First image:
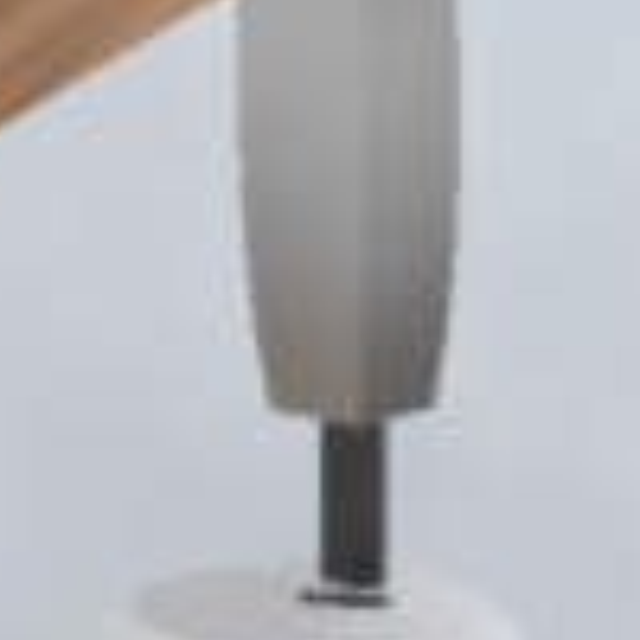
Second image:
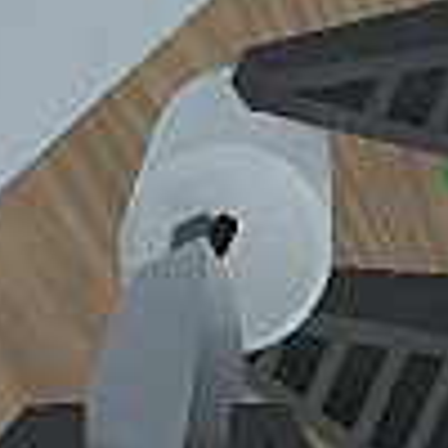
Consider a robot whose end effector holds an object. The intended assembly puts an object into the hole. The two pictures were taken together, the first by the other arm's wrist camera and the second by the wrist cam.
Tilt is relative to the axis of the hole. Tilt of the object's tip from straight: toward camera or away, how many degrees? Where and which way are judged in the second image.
Toward, 4°
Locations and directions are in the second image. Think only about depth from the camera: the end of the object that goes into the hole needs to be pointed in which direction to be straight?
Away from the camera
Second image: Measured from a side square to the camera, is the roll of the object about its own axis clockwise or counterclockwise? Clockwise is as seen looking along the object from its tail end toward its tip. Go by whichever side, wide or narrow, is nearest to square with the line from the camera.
Counterclockwise
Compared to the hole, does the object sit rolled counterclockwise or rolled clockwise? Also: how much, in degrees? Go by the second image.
35 degrees clockwise
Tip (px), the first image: (354, 581)
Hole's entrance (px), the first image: (345, 599)
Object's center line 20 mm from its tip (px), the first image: (350, 233)
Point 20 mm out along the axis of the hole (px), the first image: (365, 240)
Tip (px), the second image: (192, 226)
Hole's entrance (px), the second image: (218, 237)
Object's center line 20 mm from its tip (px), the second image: (176, 336)
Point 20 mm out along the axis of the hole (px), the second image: (202, 333)
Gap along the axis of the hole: 0.3 mm
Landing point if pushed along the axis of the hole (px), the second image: (192, 225)
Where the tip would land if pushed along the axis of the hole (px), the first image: (353, 585)
